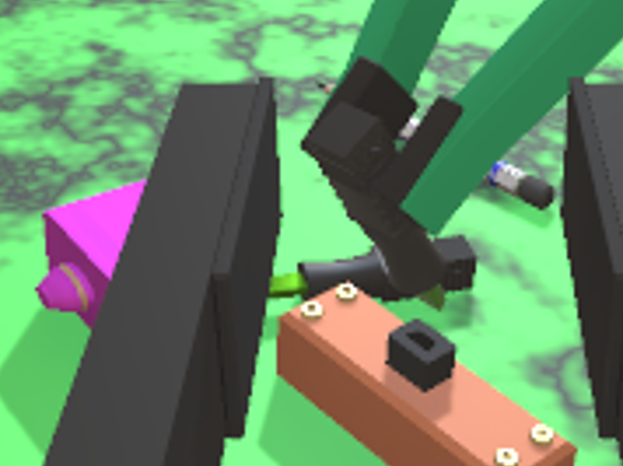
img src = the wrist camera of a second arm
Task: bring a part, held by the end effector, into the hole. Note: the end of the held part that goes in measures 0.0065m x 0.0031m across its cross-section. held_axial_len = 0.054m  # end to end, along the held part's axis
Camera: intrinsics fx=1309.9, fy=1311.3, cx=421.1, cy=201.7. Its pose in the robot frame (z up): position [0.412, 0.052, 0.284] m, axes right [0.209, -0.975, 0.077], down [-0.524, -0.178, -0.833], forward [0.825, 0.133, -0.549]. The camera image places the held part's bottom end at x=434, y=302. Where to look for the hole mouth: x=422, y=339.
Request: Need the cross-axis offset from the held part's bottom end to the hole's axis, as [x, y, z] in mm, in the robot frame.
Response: [1.0, 1.9, 0.0]

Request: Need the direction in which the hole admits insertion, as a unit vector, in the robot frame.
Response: [0.00, 0.00, -1.00]

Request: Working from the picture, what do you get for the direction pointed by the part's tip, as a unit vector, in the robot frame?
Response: [0.36, -0.30, -0.88]

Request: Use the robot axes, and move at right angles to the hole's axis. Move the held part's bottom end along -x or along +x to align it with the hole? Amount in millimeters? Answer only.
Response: 1 mm +x

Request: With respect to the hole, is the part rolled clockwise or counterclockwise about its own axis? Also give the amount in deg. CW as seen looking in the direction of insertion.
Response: Can't tell exactly from this view: somewhere between 2 deg clockwise and 39 deg counterclockwise. I'd look again from closer, or from another side.

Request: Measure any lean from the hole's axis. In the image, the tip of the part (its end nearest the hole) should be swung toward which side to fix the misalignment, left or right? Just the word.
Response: left

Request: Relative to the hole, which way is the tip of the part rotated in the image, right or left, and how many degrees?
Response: Right, 20 degrees

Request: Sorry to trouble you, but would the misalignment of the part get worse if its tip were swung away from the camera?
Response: Yes

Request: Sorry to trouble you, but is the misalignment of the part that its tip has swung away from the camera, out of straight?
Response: Yes

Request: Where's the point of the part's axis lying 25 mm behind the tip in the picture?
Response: x=396, y=229

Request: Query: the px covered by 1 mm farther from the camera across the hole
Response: 3.1

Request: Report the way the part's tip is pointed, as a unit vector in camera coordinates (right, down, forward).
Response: [0.30, 0.60, 0.74]

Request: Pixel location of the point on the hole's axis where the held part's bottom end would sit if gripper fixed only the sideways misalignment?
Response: x=426, y=297

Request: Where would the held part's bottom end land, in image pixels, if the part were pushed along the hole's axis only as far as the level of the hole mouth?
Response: x=430, y=344

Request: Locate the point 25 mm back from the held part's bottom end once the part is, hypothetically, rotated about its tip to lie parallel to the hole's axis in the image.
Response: x=445, y=198
